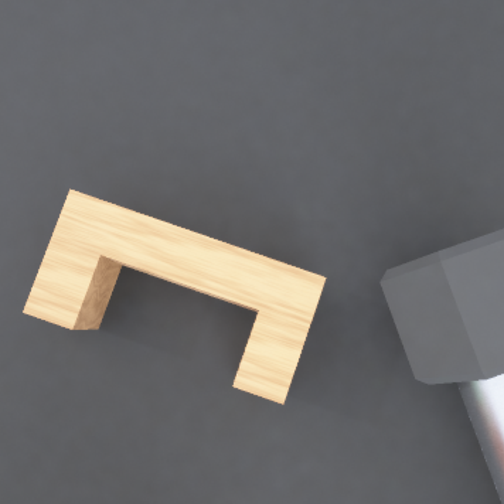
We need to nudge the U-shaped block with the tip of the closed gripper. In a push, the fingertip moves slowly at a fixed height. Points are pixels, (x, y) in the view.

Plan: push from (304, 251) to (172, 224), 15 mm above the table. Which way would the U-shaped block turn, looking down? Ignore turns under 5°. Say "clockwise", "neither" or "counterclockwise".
neither
